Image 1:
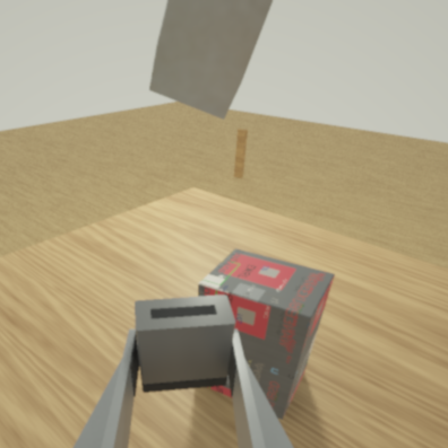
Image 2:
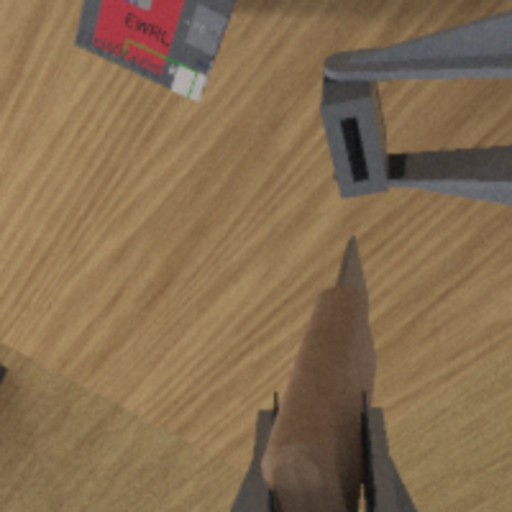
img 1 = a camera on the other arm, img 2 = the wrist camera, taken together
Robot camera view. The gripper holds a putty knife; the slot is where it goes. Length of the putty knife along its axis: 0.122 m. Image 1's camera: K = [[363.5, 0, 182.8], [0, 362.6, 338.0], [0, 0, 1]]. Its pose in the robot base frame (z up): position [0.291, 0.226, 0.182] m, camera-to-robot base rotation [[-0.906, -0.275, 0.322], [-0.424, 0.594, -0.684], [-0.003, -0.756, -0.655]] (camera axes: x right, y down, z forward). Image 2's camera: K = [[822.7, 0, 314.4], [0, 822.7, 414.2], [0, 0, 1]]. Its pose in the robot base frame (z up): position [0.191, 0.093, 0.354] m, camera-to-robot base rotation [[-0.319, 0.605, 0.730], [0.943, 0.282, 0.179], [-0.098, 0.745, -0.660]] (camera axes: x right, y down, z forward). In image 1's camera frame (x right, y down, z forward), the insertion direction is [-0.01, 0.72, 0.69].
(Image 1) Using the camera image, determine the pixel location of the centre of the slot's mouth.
[183, 311]
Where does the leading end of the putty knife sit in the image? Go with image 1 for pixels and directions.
[187, 105]
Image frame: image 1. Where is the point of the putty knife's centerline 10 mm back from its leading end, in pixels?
[203, 54]
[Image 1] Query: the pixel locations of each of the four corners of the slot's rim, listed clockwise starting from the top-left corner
[150, 309], [214, 304], [217, 314], [151, 319]
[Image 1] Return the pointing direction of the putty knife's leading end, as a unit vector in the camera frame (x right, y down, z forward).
[-0.34, 0.70, 0.63]
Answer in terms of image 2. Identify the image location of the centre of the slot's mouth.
[355, 150]
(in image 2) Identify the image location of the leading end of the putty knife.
[360, 267]
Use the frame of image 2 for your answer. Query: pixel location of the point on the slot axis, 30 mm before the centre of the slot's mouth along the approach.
[353, 200]
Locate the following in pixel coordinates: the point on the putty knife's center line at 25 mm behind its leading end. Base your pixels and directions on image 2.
[353, 297]
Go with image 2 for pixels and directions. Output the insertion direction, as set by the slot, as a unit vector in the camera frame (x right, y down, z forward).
[0.05, -0.74, 0.68]
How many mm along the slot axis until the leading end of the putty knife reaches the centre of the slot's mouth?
65.0 mm
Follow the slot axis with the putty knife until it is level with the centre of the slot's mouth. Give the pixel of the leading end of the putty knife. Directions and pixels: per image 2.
[363, 149]
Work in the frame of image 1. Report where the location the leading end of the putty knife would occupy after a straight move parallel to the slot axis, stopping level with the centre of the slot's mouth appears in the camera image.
[184, 316]
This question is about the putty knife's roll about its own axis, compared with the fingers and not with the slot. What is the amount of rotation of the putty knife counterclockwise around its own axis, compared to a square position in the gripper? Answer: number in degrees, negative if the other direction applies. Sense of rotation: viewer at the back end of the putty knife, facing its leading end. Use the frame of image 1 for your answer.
12
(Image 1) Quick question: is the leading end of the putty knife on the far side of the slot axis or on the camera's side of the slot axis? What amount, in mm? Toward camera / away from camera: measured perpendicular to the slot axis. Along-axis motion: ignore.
camera's side, 2.7 mm
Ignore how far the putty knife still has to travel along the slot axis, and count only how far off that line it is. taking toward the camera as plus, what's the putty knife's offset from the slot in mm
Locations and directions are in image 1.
+2.7 mm
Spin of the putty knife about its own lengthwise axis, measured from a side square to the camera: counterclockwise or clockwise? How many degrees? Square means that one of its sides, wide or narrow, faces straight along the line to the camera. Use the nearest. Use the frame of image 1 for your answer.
counterclockwise, 13 degrees
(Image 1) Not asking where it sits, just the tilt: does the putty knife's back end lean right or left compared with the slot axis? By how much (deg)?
right, 19 degrees
